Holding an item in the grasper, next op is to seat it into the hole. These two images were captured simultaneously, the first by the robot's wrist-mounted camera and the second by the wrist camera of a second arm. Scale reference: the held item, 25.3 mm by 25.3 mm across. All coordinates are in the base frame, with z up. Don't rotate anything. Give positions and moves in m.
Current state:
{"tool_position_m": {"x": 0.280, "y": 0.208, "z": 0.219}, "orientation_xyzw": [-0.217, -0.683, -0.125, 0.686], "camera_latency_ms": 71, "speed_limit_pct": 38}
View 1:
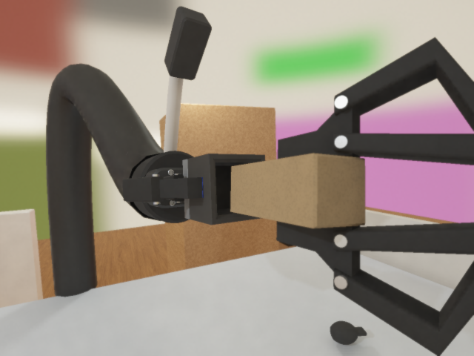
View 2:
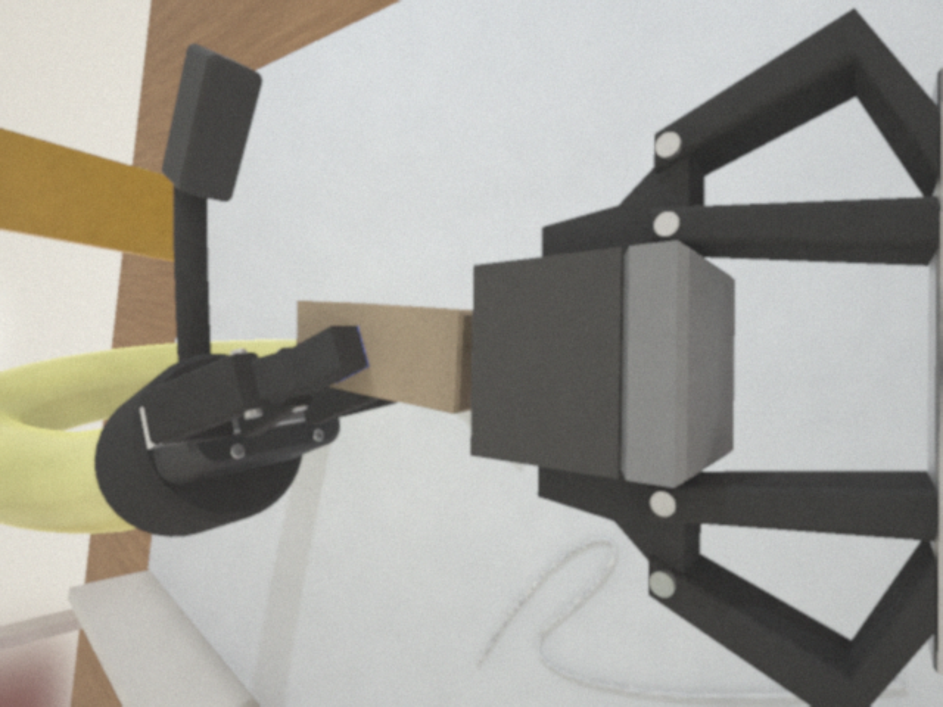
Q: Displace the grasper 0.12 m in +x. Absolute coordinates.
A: {"x": 0.400, "y": 0.208, "z": 0.219}

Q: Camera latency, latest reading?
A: 71 ms
